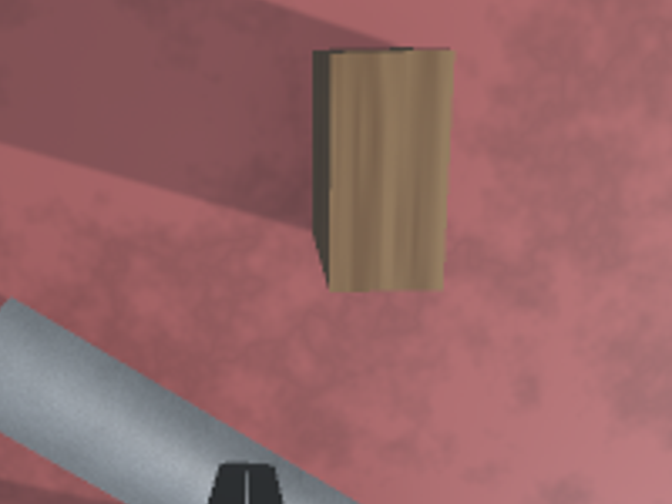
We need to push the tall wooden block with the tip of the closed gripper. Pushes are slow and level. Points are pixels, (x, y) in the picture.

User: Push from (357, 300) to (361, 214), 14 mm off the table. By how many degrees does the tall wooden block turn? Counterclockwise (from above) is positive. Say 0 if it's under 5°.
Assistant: 0
